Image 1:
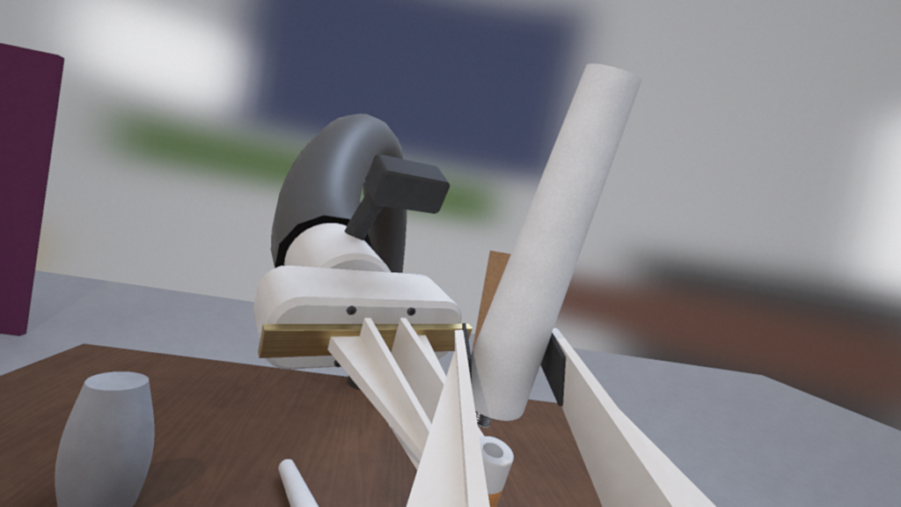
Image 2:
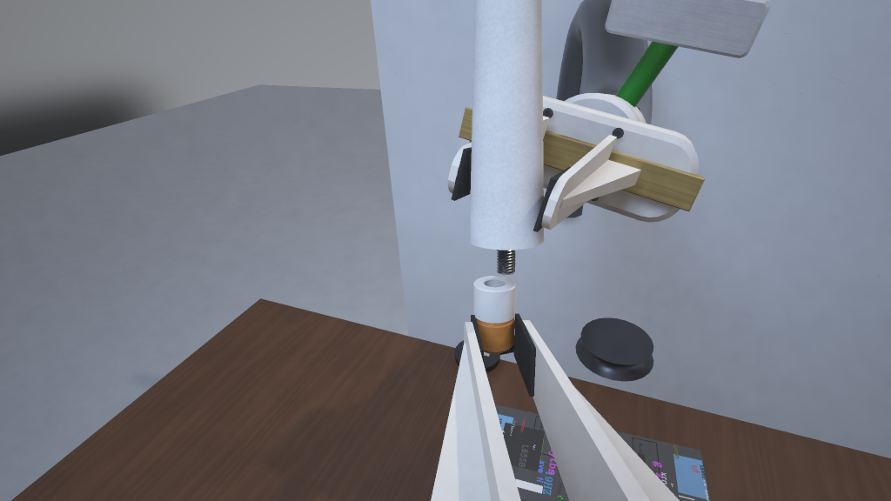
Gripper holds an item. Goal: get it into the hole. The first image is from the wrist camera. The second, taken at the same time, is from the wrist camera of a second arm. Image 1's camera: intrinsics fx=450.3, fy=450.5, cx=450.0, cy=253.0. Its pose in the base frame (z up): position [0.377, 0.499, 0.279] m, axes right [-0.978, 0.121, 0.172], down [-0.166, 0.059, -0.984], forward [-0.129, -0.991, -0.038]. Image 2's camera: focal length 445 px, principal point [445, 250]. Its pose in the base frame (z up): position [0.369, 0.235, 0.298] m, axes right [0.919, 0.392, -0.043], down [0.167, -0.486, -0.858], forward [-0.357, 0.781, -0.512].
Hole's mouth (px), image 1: [493, 449]
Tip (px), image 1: [481, 422]
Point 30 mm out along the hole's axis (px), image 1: [519, 372]
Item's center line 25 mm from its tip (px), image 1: [505, 360]
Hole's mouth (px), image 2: [494, 282]
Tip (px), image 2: [506, 272]
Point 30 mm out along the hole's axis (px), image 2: [496, 195]
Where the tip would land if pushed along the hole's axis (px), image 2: [505, 290]
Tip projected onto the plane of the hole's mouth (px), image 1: [476, 437]
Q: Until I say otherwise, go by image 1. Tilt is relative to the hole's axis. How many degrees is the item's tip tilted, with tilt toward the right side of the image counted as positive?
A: -2°
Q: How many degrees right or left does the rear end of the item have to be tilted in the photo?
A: 2° left.
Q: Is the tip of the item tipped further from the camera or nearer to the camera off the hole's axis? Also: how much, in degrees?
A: 1° further
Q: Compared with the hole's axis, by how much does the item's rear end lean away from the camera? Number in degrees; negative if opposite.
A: -1
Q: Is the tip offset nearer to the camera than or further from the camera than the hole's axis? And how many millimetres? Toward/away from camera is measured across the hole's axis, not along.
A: 2.8 mm further
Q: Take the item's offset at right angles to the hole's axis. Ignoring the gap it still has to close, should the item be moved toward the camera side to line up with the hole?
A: Yes
